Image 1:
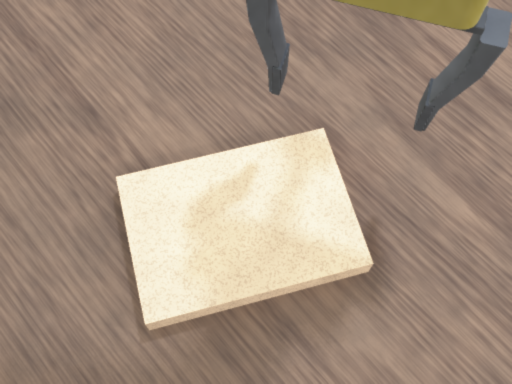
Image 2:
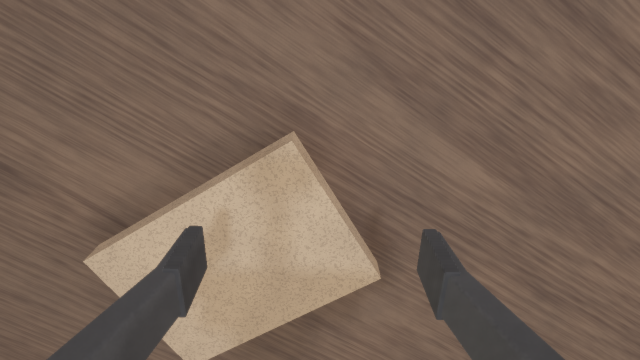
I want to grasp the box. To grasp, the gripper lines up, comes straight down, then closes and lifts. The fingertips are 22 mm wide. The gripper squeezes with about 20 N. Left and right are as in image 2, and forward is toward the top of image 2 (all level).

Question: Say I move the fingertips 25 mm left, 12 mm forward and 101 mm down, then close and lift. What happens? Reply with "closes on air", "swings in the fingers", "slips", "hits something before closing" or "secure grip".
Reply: slips

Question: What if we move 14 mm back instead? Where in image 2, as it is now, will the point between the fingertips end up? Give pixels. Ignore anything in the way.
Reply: (313, 271)

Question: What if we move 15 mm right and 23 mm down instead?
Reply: (339, 224)

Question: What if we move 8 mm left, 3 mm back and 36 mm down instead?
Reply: (299, 218)

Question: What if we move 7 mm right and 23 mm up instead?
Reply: (328, 278)
